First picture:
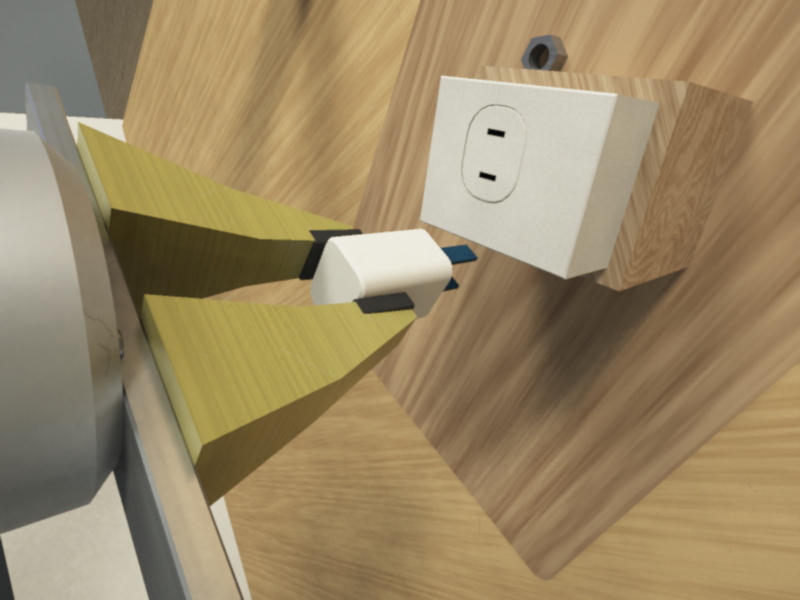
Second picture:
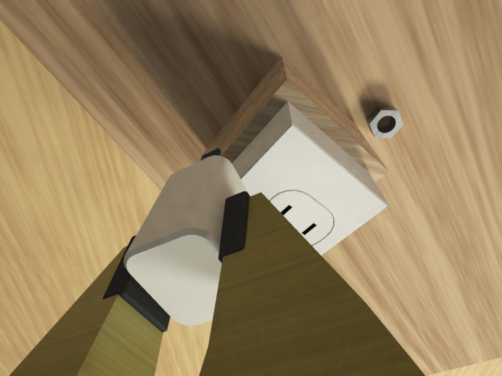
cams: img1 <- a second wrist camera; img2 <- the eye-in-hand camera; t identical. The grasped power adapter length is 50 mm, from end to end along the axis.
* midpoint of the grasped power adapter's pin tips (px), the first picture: [462, 266]
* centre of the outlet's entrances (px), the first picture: [491, 155]
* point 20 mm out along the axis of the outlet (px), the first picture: [445, 153]
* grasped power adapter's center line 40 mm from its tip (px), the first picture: [363, 284]
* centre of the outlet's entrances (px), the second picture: [297, 220]
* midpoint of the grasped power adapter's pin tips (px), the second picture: [221, 168]
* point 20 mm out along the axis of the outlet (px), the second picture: [301, 258]
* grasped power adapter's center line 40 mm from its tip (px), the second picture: [199, 251]
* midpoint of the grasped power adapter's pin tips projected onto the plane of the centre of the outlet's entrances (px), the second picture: [222, 164]
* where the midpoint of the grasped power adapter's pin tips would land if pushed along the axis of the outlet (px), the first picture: [468, 265]

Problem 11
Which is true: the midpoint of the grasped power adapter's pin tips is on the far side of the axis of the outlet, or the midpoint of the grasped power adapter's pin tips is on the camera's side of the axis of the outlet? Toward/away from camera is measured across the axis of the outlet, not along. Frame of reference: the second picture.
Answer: camera's side

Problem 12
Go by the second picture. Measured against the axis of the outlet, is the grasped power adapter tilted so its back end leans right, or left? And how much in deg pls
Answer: right, 1 degree

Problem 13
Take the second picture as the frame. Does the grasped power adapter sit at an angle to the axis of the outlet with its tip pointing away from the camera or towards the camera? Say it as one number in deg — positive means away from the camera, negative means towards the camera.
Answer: +1

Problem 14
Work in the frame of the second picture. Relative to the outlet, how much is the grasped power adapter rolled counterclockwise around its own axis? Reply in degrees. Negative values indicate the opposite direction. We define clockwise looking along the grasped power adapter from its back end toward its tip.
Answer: -24

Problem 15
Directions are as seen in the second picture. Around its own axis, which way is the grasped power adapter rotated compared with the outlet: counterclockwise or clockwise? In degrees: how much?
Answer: clockwise, 24 degrees
